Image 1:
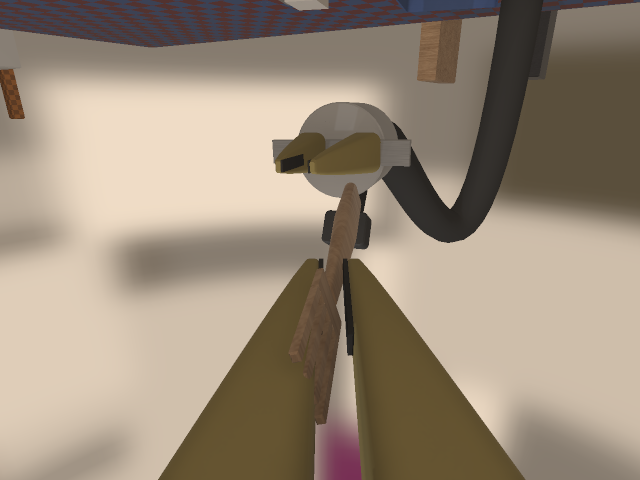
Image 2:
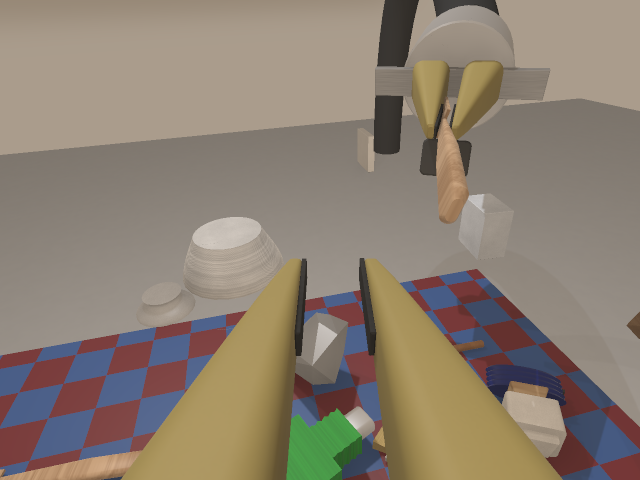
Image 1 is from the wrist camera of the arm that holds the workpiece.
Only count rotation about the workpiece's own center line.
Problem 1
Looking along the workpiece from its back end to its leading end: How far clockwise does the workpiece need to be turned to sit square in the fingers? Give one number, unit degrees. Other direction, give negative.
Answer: 17

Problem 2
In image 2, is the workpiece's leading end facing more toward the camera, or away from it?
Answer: Toward

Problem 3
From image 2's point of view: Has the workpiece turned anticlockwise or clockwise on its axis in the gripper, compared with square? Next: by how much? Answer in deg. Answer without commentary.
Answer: 17° clockwise
